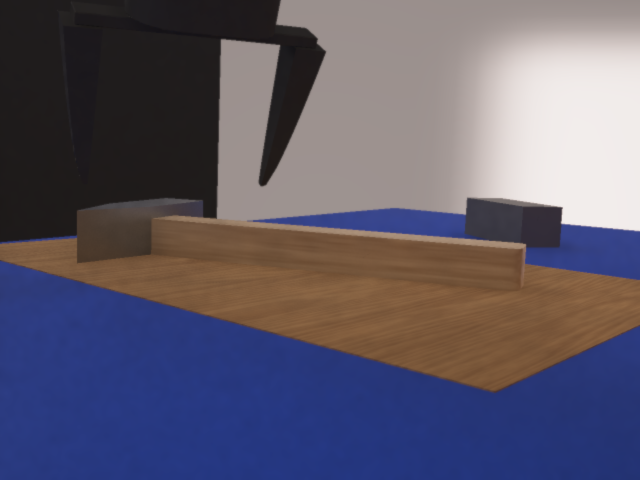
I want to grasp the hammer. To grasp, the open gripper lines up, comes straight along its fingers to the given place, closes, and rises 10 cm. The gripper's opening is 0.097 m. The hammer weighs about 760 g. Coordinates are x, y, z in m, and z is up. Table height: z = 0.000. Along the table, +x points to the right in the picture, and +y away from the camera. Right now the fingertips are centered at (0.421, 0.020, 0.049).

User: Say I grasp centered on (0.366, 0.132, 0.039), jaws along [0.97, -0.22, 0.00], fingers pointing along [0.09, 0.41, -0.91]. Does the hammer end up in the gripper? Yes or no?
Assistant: No
